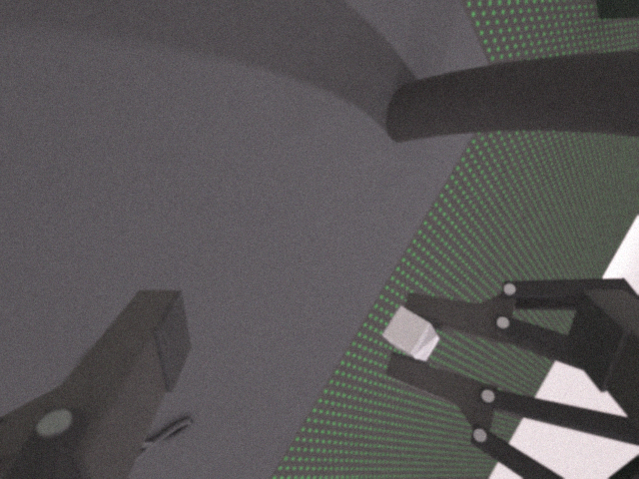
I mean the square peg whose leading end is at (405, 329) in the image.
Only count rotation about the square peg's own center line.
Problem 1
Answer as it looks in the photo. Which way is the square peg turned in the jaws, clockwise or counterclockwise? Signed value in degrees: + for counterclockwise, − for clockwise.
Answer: -17
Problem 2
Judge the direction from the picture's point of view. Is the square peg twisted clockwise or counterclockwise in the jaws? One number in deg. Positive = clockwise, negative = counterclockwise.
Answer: 17
